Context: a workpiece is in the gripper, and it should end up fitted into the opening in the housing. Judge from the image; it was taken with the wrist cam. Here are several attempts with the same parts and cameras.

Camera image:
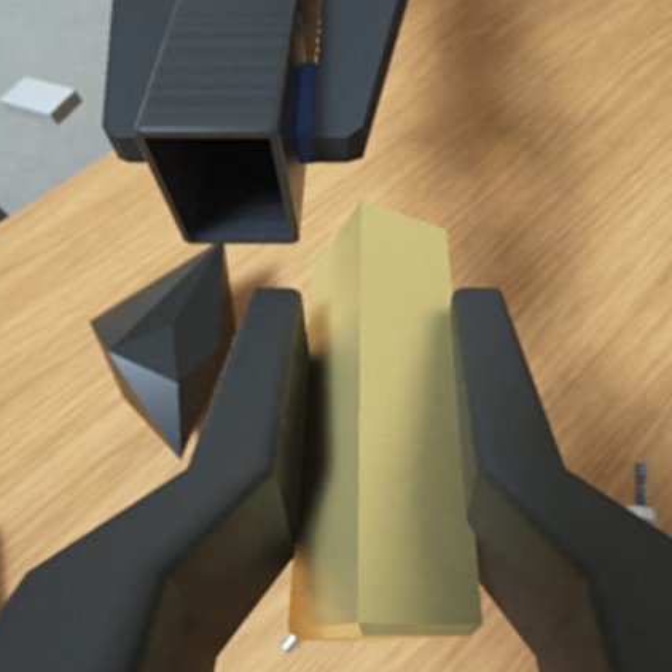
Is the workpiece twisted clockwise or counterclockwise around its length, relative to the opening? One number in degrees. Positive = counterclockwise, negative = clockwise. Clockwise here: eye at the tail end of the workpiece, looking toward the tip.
-28

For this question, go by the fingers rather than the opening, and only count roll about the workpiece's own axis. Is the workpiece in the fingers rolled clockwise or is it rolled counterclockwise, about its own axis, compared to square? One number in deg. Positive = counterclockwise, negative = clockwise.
-28

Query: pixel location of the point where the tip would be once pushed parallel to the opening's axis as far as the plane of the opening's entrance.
x=375, y=243

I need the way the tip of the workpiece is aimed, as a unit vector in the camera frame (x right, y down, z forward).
[-0.01, -0.86, 0.52]

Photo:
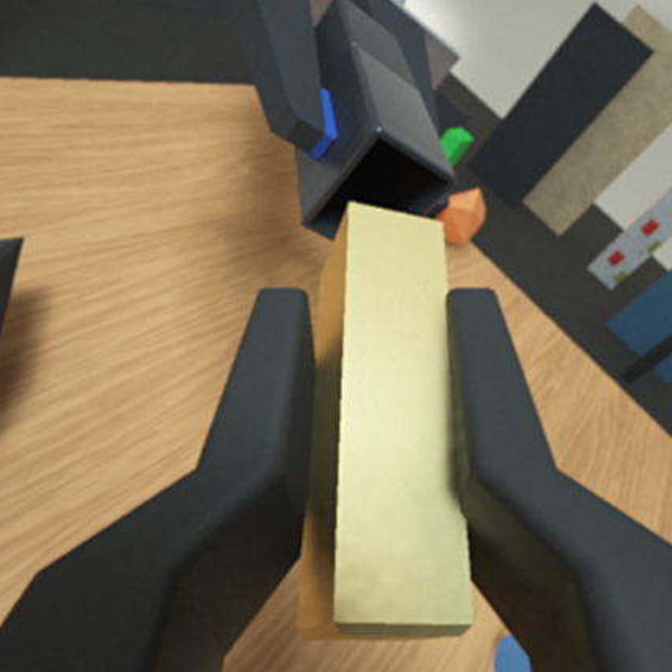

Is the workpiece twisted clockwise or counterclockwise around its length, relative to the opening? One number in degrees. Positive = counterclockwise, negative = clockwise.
22

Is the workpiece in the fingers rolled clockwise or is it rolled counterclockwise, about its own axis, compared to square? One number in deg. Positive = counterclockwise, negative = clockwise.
-18

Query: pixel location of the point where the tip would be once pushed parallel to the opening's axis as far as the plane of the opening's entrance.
x=365, y=196

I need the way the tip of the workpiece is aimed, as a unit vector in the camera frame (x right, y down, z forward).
[0.00, -0.85, 0.52]

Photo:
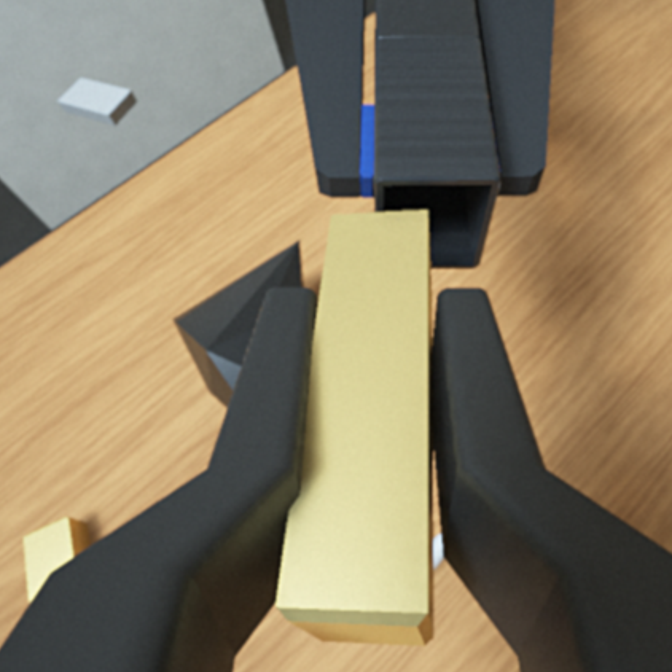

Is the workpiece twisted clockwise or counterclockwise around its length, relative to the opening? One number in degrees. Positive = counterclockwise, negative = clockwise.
6

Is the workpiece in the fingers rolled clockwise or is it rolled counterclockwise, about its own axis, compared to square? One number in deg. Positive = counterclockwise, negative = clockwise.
6

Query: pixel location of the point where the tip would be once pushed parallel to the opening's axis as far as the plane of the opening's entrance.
x=385, y=233

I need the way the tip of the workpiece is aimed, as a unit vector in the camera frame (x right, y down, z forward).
[0.05, -0.81, 0.58]

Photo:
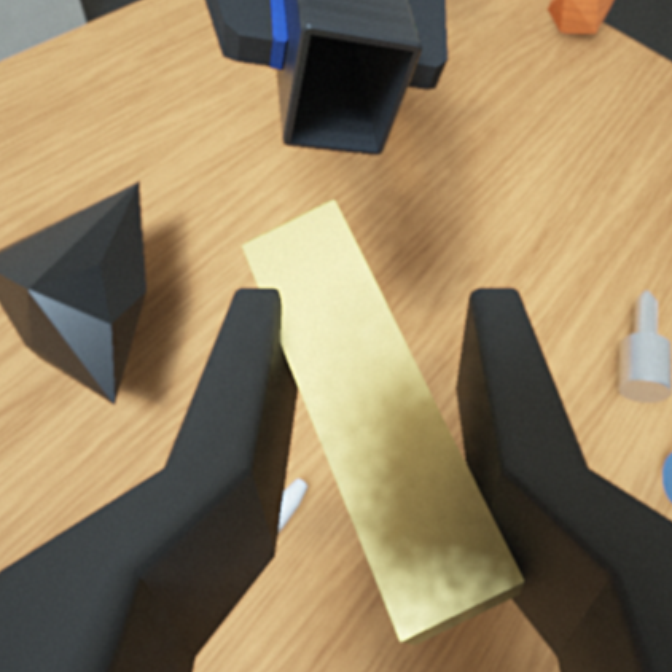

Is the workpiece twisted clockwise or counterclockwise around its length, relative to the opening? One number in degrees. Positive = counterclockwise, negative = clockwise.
28

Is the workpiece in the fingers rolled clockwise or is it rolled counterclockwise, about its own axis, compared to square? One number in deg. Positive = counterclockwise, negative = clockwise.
11

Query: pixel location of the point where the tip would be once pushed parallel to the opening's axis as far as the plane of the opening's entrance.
x=294, y=141

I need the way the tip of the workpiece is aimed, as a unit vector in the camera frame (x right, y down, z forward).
[-0.41, -0.83, 0.37]
